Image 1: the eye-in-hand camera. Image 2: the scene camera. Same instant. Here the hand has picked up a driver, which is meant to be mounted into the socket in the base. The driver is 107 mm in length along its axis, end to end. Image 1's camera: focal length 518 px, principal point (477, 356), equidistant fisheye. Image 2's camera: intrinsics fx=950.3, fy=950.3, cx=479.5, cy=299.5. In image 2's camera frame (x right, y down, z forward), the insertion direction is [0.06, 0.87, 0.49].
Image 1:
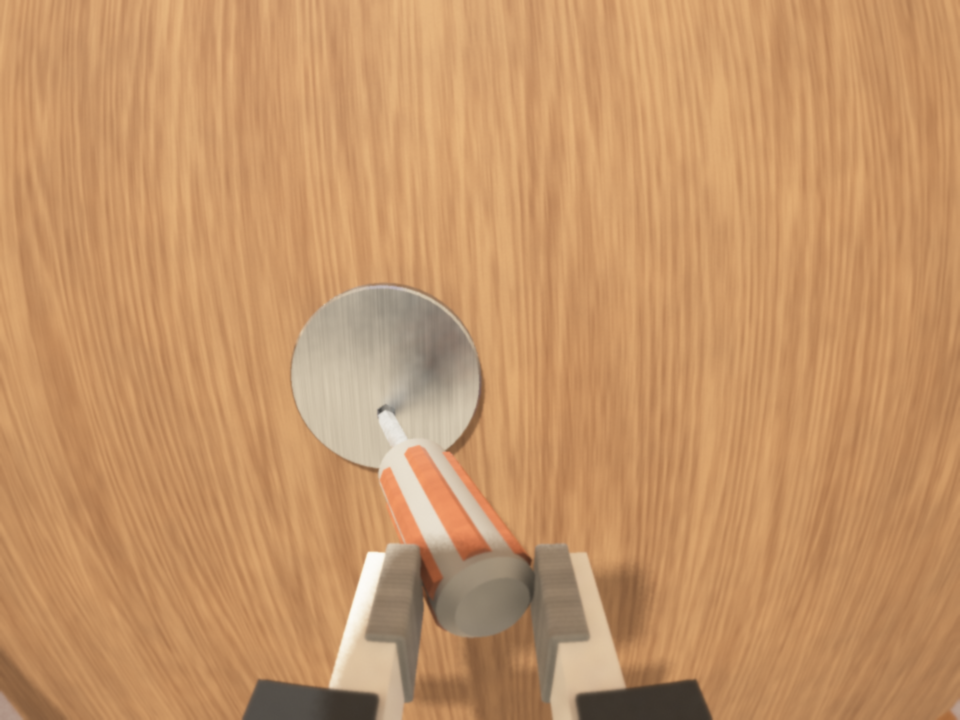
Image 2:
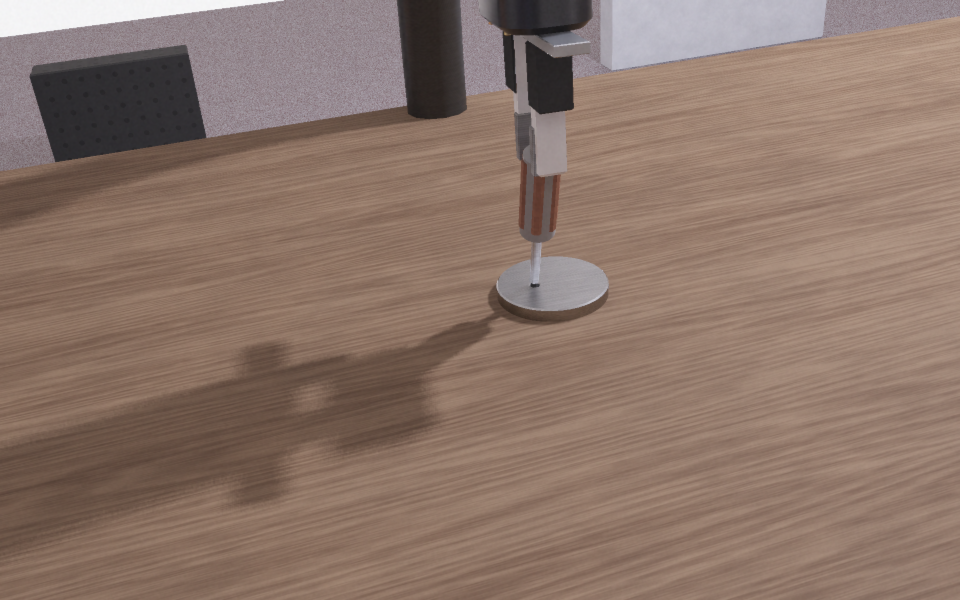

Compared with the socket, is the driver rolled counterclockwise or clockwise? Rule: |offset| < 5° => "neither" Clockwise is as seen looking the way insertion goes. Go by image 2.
neither

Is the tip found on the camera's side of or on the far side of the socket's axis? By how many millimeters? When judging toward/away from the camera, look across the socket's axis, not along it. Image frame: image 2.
0.2 mm to the camera's side

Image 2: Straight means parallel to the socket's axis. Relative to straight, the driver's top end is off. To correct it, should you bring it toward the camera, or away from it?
away

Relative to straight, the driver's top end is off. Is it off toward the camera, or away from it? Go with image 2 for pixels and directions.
toward
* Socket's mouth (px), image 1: (386, 413)
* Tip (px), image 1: (385, 417)
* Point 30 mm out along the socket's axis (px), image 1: (376, 448)
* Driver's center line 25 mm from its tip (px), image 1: (400, 445)
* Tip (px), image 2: (534, 281)
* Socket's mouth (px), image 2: (534, 284)
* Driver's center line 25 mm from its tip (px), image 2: (535, 253)
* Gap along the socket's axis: 2.9 mm
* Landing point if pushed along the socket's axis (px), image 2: (534, 285)
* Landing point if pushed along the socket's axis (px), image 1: (386, 414)

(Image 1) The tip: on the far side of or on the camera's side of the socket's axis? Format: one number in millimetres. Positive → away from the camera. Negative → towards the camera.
0.2
